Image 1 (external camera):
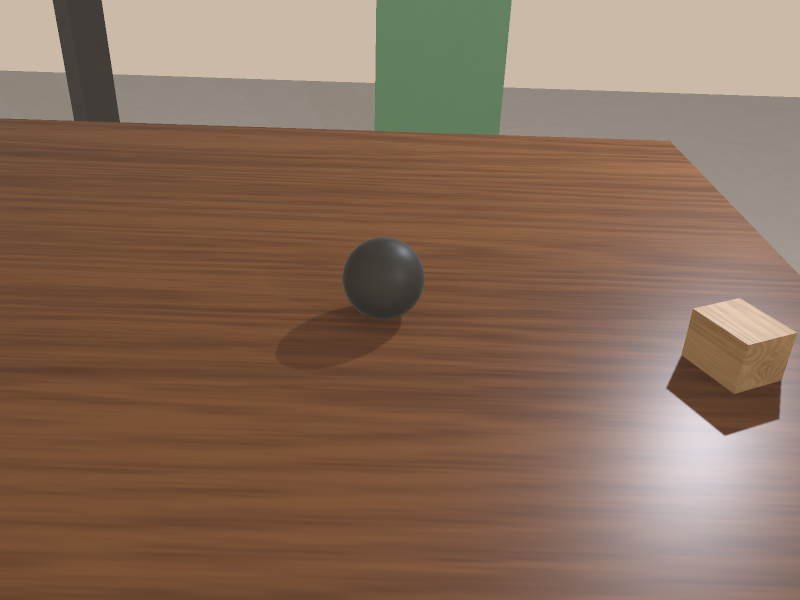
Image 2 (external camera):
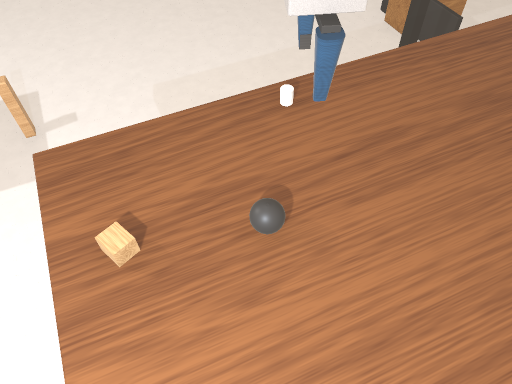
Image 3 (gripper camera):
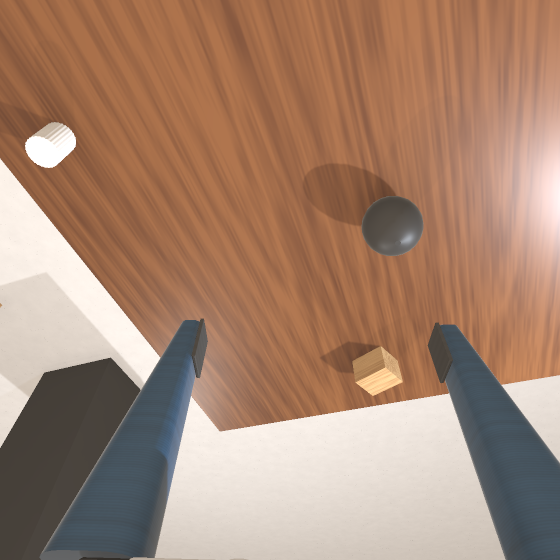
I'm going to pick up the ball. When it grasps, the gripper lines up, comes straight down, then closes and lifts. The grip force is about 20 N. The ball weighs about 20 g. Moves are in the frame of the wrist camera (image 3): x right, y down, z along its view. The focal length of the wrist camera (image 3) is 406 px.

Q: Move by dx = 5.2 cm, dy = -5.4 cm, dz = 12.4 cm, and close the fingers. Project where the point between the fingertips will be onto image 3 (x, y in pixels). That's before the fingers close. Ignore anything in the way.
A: [381, 222]

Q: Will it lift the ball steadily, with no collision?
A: No

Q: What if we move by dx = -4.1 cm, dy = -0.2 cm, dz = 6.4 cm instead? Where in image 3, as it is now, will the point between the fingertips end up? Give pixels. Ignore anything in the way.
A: [221, 311]

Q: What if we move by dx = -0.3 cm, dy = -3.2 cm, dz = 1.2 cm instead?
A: [307, 237]

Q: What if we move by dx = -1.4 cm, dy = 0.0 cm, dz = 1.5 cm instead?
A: [276, 326]
